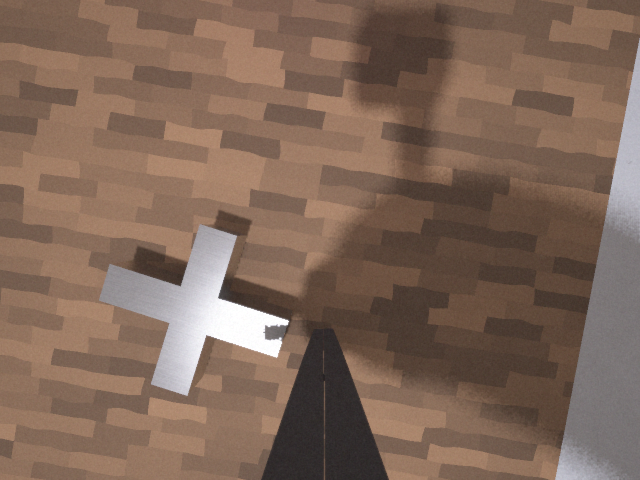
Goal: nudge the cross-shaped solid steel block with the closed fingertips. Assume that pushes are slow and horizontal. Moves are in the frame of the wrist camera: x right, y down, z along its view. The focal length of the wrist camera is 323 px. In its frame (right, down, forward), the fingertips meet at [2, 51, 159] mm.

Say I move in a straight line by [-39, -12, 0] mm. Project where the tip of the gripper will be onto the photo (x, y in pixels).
[244, 319]

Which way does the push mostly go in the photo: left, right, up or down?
left

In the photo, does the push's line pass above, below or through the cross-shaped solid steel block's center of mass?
Through it

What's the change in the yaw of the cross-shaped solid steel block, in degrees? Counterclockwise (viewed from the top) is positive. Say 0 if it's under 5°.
0
